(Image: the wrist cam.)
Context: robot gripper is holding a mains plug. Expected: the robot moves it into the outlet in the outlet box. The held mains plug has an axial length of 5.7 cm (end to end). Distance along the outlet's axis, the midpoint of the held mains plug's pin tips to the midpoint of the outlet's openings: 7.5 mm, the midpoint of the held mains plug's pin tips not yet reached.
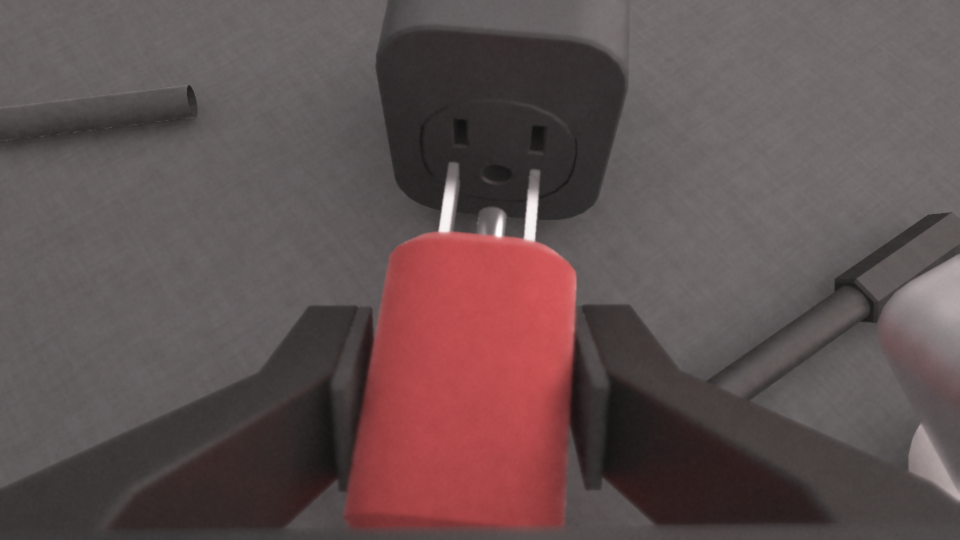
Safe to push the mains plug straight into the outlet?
Yes. It's lined up and straight, so guide it straight in.
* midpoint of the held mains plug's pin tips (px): (493, 193)
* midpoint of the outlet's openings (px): (497, 155)
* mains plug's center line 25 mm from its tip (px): (478, 333)
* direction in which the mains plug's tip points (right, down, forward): [0.10, -0.89, 0.45]
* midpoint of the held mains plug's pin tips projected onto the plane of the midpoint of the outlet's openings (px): (497, 156)
